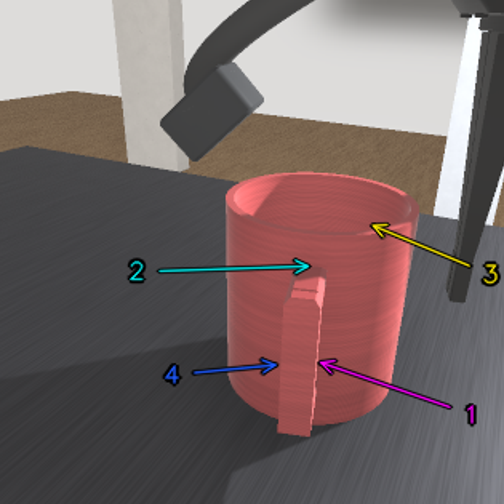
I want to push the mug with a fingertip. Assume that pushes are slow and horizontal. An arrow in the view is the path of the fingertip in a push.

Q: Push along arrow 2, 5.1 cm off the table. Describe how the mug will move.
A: It slides, and turns clockwise by about 20° (seen from above).
